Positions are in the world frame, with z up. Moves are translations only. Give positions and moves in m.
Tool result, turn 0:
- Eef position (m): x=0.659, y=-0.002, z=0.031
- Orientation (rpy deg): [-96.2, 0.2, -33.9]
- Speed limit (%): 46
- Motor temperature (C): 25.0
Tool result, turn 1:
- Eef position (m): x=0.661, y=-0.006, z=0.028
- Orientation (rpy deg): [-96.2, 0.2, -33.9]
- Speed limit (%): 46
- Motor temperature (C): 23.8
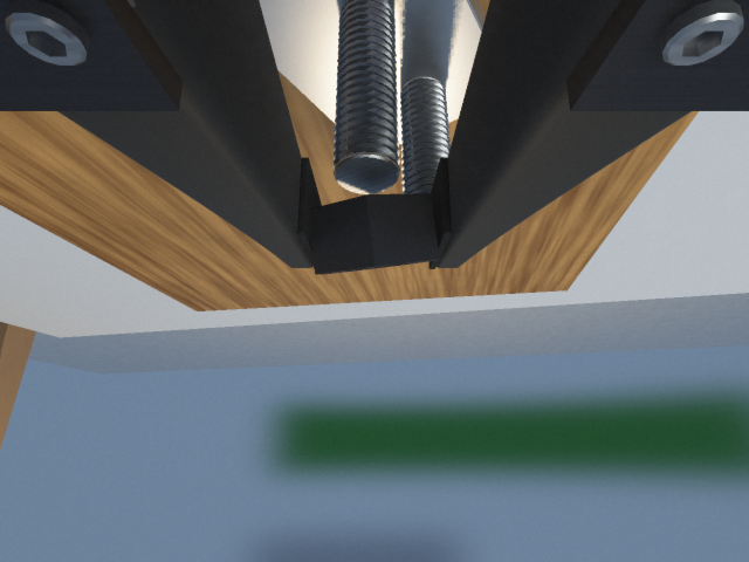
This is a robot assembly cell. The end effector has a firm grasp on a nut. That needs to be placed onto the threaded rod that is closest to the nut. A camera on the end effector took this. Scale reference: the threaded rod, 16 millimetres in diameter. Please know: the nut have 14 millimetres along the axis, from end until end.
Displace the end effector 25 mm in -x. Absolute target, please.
x=0.636, y=-0.006, z=0.028

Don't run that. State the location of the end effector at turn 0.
x=0.659, y=-0.002, z=0.031
